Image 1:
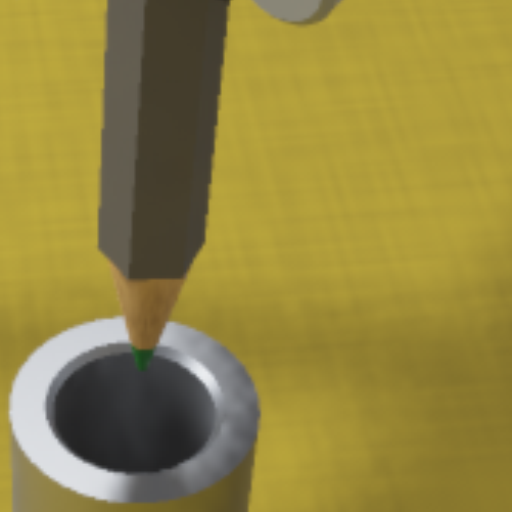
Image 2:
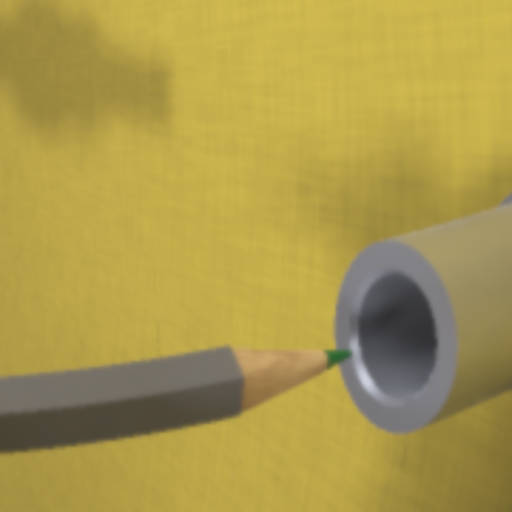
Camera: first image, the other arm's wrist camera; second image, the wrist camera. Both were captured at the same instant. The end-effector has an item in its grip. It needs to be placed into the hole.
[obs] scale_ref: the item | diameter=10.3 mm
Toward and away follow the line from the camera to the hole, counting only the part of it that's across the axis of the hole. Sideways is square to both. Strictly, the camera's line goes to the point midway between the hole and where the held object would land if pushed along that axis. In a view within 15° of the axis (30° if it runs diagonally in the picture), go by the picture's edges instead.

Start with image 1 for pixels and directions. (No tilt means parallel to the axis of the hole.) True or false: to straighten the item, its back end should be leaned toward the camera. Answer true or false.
false
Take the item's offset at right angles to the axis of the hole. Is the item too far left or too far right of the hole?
right
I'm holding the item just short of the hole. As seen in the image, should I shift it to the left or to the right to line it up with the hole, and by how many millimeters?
To the left, 0.6 mm
